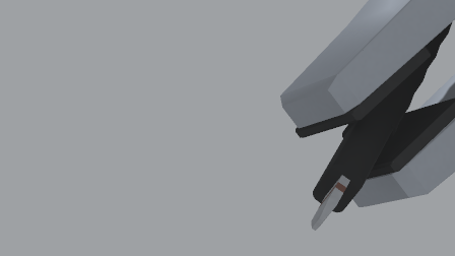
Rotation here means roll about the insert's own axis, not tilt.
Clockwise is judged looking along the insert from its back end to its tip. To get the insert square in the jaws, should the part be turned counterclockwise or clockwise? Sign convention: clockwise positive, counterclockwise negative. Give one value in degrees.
-19
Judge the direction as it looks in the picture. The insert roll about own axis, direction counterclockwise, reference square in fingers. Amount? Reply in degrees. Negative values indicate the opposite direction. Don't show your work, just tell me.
+19
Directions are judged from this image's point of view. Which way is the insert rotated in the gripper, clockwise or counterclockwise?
Counterclockwise
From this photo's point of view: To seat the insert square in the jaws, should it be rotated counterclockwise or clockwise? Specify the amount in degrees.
19 deg clockwise
